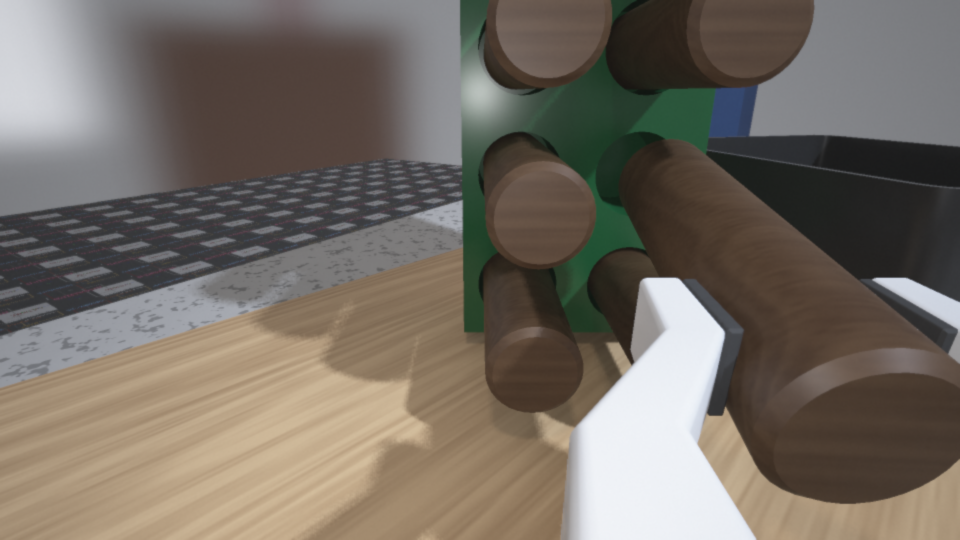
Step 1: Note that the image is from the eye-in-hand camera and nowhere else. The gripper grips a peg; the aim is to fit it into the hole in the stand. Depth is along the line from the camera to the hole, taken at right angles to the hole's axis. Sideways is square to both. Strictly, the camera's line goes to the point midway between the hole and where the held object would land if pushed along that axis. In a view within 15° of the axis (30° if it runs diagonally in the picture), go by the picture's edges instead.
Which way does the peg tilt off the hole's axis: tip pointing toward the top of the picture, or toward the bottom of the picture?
up

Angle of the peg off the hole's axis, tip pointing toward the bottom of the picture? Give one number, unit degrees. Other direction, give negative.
-10

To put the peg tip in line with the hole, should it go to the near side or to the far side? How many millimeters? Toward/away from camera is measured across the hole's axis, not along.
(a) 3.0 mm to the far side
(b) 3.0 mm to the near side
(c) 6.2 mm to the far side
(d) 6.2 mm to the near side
a

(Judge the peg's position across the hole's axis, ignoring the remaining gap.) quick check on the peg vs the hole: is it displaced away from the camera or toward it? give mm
toward the camera, 3.0 mm

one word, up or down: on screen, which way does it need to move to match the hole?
down

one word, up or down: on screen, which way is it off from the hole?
up

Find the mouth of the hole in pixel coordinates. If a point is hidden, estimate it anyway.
(637, 175)

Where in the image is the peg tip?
(662, 181)

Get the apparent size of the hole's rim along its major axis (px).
89 px

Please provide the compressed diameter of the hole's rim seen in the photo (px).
80 px

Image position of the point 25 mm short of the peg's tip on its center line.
(686, 211)

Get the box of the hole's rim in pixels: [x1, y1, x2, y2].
[595, 131, 680, 215]

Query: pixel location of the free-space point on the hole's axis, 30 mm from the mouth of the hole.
(666, 190)

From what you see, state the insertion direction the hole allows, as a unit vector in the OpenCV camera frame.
[0.00, -0.34, 0.94]

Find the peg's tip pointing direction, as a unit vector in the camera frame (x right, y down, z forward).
[0.07, -0.48, 0.88]

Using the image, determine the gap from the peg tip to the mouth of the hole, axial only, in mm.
30.9 mm

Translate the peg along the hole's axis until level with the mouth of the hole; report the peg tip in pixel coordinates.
(633, 167)

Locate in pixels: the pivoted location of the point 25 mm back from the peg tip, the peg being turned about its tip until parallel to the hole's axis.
(694, 197)

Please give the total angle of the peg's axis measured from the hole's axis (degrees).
10 deg
